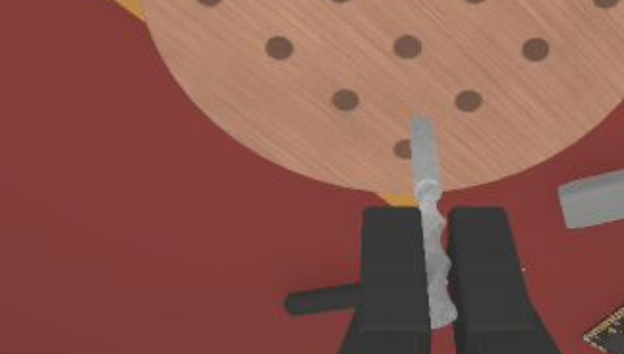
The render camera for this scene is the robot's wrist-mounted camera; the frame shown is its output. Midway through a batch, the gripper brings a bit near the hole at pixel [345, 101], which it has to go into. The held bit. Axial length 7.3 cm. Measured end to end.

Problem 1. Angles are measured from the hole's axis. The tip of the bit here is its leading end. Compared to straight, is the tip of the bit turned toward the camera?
No

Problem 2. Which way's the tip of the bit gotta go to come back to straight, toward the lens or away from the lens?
Toward

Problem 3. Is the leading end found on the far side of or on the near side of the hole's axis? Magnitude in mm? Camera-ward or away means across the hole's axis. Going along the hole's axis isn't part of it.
0.5 mm to the near side

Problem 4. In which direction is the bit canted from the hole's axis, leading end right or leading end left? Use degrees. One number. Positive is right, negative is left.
-1

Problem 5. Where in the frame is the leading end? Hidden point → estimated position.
[420, 124]

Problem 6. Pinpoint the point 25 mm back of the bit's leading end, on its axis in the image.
[426, 174]

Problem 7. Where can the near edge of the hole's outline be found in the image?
[345, 90]

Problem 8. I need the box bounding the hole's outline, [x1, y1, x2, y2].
[332, 90, 358, 112]

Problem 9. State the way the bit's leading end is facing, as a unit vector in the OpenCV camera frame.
[0.00, -0.54, 0.84]

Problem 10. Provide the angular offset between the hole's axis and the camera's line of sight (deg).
34

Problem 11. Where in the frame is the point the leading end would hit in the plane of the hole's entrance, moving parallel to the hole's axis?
[420, 102]

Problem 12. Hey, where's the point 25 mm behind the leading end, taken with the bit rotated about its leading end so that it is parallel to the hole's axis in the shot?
[422, 196]

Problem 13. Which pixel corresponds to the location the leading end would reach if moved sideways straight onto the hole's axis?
[343, 124]
